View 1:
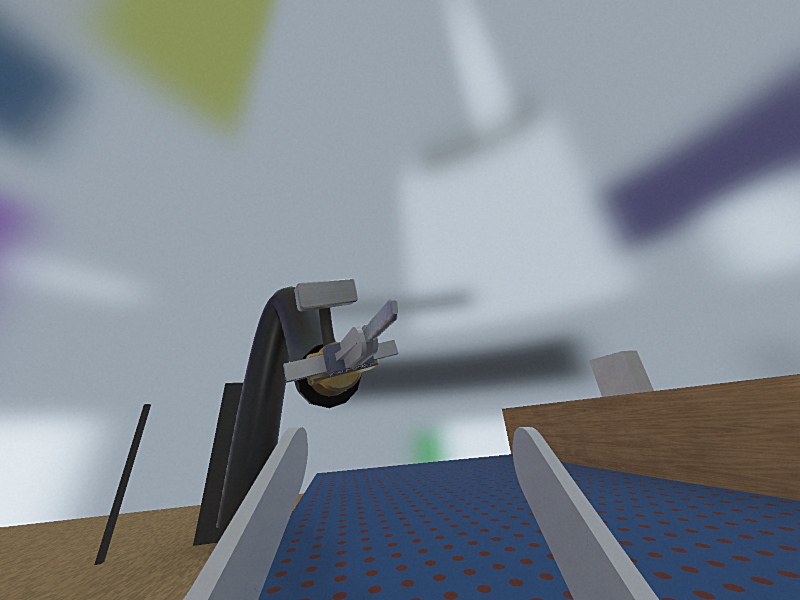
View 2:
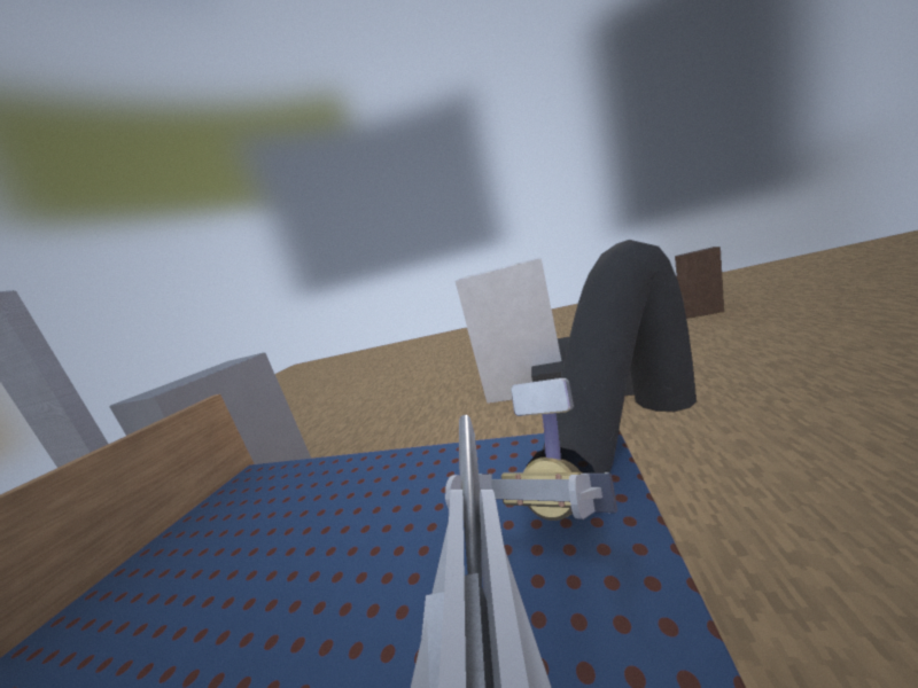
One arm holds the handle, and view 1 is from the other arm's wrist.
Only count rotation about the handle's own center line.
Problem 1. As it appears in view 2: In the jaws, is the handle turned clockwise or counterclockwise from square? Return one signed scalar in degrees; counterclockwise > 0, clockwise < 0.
15
